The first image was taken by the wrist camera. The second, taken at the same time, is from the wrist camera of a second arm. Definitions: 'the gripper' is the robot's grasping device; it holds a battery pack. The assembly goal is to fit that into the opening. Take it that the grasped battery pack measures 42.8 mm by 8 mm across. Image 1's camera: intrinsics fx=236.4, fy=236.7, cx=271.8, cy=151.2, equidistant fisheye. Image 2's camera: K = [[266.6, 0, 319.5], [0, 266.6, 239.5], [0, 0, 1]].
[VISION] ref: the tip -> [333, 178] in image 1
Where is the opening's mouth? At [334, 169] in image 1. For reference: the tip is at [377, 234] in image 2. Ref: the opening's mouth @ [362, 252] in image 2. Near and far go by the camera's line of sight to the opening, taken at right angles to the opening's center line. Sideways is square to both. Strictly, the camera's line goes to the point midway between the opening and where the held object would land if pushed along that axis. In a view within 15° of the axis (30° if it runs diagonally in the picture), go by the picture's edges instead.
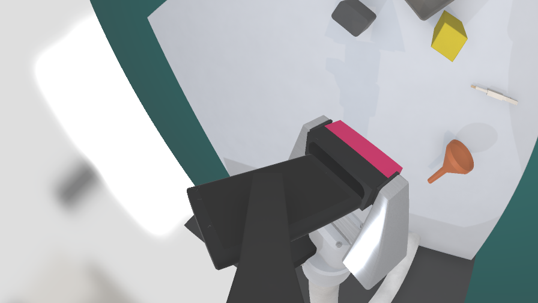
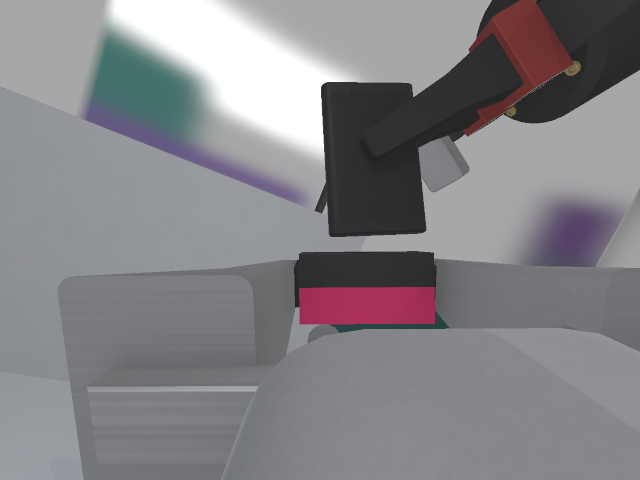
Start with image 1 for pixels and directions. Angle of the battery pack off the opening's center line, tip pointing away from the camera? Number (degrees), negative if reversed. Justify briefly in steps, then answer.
If it were straight, the battery pack would be seen about 57° from end-on
It's seen about 53° from end-on
Its rear end leans 57 - 53 = 4° nearer to the camera, so its tip points further from the camera
So: 4
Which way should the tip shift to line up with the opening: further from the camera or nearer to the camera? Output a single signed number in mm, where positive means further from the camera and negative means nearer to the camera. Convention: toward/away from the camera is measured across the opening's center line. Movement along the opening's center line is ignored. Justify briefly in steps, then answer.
Image 1: tip at [333, 178], opening at [334, 169]
Image 2: tip at [377, 234], opening at [362, 252]
Let g be the gap along the axis, d the offset away from image 1's camera, and s the offset downward in image 1
s ≈ 4.2 mm
In image 1 it looks 2.4 mm out along the axis: 0.82 g + 0.57 d - 0.01 s = 2.4
In image 2 it looks 7.7 mm out along the axis: 1.0 g - 0.03 d - 0.01 s = 7.7
Solving: g = 7.5 mm, d = -6.6 mm
So: 6.6
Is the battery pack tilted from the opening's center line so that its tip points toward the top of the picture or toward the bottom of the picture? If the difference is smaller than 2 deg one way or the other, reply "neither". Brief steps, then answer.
Tip at [333, 178]
50 mm back along its center line: [242, 211]
If it were straight, that would be at [245, 222]
The difference has a component of 11.1 px toward the top of the picture
At about 2.33 px/mm, that's 11.1 / 2.33 = 4.8 mm
Its rear end leans asin(4.8 / 50) = 6° that way, so its tip points toward the bottom of the picture
So: down
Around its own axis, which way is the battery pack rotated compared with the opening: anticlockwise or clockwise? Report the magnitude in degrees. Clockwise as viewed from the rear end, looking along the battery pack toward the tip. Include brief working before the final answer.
Across its tip, its midline runs from [310, 158] to [360, 203]
Matched to the opening, that would run from [310, 155] to [359, 206]
So it's rolled about 5° anticlockwise
So: 5 deg anticlockwise
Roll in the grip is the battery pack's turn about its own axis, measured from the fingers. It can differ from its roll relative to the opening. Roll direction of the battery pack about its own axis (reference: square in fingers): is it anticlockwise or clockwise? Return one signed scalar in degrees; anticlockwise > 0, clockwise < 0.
5
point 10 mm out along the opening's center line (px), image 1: [320, 176]
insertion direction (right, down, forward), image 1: [0.86, -0.33, 0.38]
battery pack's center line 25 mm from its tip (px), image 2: [373, 179]
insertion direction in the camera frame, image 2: [0.01, 1.00, -0.01]
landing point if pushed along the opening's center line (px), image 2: [378, 251]
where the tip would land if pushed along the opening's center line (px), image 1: [343, 173]
